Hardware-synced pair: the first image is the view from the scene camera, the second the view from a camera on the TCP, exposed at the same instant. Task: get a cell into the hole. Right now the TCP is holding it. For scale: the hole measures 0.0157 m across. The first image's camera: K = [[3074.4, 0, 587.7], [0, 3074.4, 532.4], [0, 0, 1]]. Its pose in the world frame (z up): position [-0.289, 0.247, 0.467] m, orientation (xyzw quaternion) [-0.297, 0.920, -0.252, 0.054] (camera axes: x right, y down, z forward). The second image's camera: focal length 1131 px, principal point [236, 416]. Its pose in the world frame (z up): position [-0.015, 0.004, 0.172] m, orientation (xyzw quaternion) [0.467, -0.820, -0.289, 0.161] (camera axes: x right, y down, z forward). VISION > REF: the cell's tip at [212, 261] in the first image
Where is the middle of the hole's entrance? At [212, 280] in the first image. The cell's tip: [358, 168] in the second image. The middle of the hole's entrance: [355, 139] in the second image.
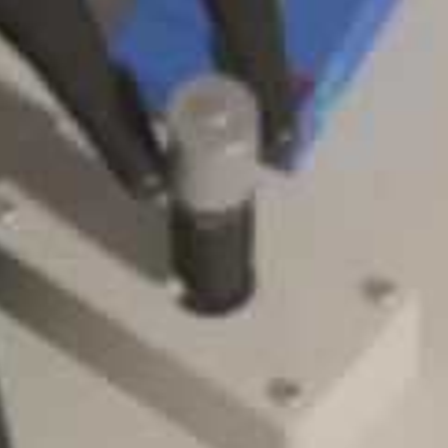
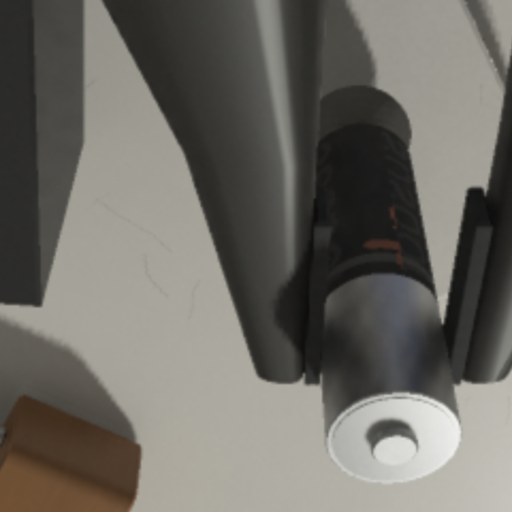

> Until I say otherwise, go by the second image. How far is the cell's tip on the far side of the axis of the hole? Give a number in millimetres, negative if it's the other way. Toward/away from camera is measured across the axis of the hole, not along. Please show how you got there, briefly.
The second image: tip at [358, 168], hole at [355, 139]
The first image: tip at [212, 261], hole at [212, 280]
Let g be the gap along the axis, d the offset away from the second image's camera, and s the offset to the right in the second image
s ≈ -0.2 mm
In the second image it looks 3.8 mm out along the axis: 0.43 g + 0.9 d = 3.8
In the first image it looks 3.3 mm out along the axis: 0.57 g - 0.72 d + 0.4 s = 3.3
Solving: g = 7.0 mm, d = 0.9 mm
Final answer: 0.9

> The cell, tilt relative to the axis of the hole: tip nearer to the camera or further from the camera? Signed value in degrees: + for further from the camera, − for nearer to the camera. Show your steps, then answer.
Tip at [358, 168]
50 mm back along its center line: [393, 441]
If it were straight, that would be at [397, 392]
The difference has a component of 50.9 px further from the camera
At about 7.54 px/mm, that's 50.9 / 7.54 = 6.8 mm
Its tail end leans asin(6.8 / 50) = 8° that way, so its tip points nearer to the camera
Final answer: -8

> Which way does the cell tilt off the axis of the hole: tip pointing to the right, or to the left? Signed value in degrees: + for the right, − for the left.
1
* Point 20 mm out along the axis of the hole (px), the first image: [206, 213]
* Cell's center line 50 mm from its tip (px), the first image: [212, 113]
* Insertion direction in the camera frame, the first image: [-0.05, 0.49, 0.87]
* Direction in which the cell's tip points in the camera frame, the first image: [-0.11, 0.38, 0.92]
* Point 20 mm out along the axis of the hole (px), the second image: [367, 207]
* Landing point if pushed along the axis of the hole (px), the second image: [354, 145]
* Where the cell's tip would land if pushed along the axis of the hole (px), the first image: [214, 285]
